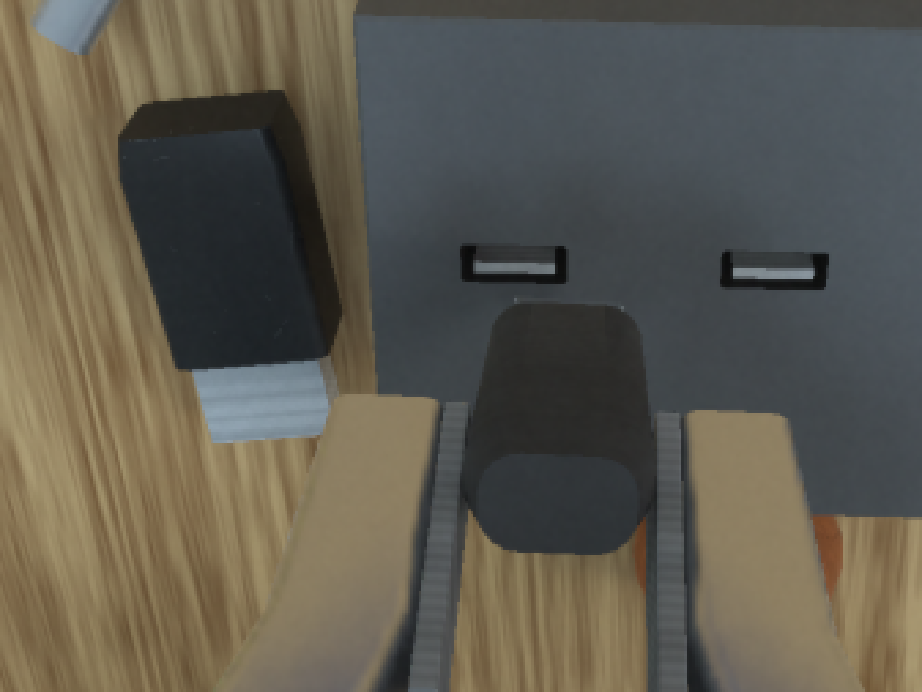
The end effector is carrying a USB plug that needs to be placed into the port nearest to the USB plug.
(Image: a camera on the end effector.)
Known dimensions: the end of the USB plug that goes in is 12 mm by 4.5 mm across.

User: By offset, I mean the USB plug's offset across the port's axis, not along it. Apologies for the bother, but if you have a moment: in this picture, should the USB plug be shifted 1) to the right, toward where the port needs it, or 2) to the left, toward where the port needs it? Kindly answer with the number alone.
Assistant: 2

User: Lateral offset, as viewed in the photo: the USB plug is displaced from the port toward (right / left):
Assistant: Right

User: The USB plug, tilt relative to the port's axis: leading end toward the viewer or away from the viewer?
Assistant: away

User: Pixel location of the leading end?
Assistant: [567, 317]

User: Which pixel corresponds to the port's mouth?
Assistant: [513, 264]

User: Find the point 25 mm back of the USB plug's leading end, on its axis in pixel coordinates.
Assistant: [563, 389]

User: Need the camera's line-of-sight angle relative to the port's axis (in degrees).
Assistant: 30

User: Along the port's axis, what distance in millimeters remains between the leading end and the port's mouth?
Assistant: 10.4 mm

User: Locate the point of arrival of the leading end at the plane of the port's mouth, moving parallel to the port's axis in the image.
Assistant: [570, 271]

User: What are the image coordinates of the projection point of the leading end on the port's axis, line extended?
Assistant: [507, 310]
